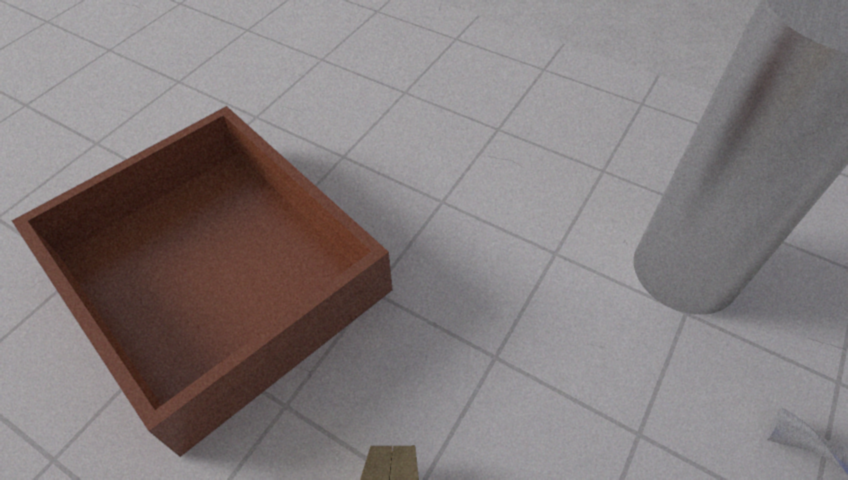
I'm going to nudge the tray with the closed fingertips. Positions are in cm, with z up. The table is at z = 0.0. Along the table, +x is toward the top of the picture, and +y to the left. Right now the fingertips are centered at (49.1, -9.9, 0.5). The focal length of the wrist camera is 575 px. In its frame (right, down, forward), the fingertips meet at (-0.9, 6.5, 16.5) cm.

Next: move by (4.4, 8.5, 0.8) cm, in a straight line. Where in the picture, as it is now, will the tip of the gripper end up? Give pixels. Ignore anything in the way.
(133, 316)

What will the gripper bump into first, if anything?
The tray

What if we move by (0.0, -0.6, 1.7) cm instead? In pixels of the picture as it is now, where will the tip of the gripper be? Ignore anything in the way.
(414, 446)
